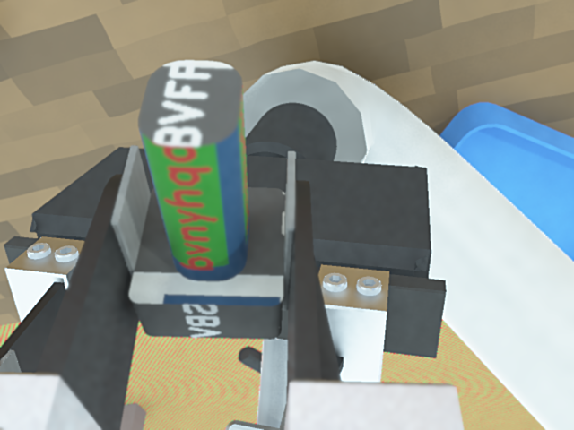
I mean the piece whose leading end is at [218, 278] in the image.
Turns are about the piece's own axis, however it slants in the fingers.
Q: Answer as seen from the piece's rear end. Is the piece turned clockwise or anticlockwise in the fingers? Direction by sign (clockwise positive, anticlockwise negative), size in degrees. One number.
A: 0
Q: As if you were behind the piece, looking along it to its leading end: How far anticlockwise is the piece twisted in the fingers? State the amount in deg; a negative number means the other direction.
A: 0
